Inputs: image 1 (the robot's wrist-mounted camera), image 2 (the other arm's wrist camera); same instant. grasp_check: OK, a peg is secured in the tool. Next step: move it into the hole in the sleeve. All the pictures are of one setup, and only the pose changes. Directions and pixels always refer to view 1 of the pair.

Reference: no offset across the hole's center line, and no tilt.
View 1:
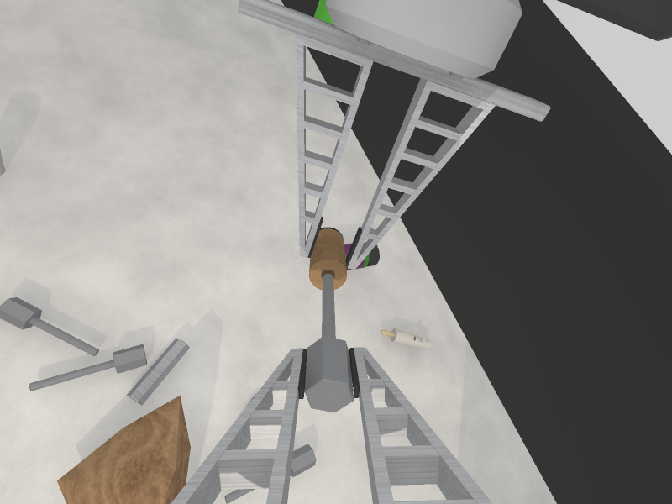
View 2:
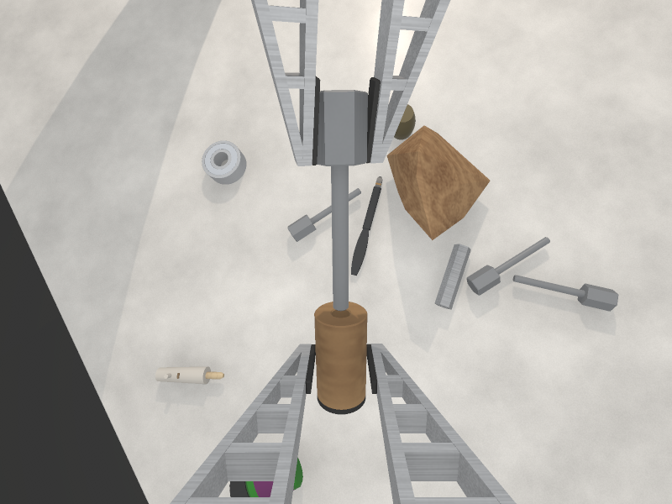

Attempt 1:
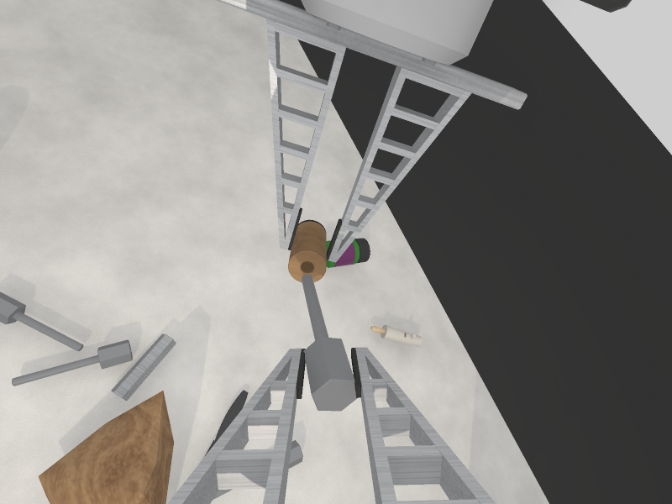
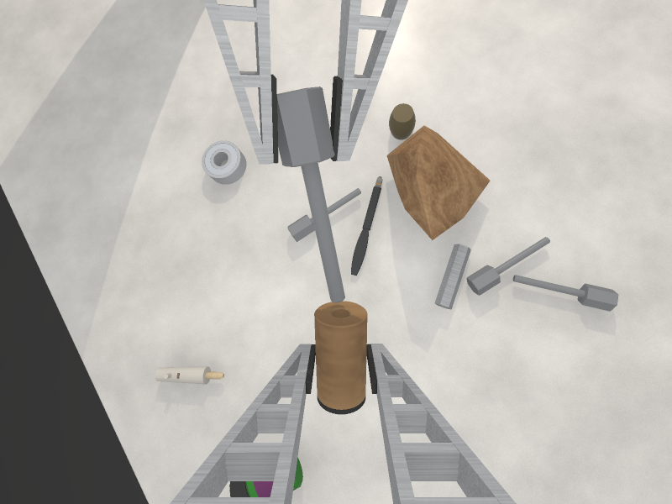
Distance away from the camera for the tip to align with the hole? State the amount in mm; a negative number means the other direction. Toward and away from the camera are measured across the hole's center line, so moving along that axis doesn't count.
-3.8
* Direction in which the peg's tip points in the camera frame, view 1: [-0.20, -0.48, 0.85]
